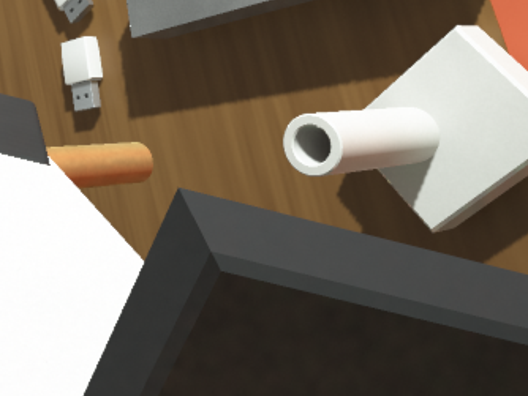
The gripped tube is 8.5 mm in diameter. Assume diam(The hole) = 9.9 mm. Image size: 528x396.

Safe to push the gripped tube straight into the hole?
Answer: Yes. It's lined up and straight, so push it straight in.
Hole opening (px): (311, 145)
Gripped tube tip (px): (137, 162)
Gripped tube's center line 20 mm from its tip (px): (66, 167)
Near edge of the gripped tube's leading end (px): (152, 160)
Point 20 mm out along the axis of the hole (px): (261, 150)
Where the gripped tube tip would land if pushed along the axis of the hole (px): (310, 144)
